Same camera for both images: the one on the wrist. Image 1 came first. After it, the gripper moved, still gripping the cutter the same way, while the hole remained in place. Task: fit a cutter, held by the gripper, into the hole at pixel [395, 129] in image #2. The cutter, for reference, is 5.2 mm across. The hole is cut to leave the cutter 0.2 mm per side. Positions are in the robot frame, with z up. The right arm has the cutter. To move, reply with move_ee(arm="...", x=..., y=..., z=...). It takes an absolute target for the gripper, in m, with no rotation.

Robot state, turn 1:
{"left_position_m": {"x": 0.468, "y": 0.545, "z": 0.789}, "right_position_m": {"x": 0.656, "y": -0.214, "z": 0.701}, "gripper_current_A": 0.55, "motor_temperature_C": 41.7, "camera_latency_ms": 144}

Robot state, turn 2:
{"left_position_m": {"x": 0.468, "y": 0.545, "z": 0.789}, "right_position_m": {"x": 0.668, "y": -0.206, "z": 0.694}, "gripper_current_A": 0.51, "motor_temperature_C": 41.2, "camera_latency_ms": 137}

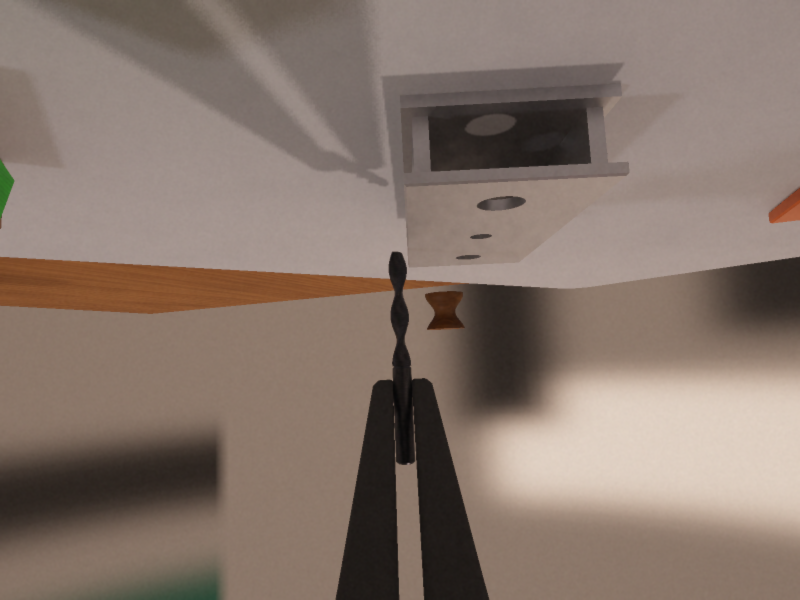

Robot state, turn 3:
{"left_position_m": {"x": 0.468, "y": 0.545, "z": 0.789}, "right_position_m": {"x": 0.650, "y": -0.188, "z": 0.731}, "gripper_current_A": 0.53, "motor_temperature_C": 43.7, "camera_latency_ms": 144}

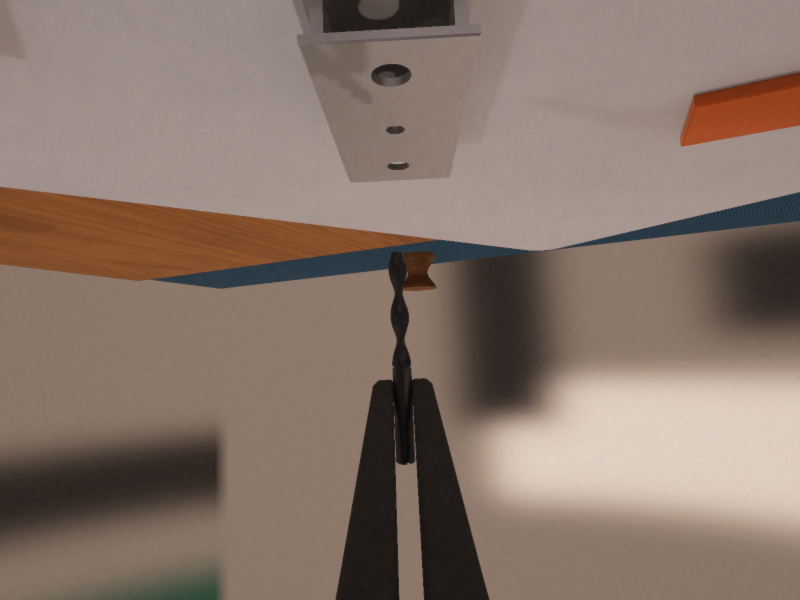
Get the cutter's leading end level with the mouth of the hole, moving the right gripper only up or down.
move_ee(arm="right", x=0.650, y=-0.188, z=0.693)

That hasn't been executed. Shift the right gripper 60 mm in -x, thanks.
move_ee(arm="right", x=0.590, y=-0.188, z=0.731)

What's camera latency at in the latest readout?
144 ms
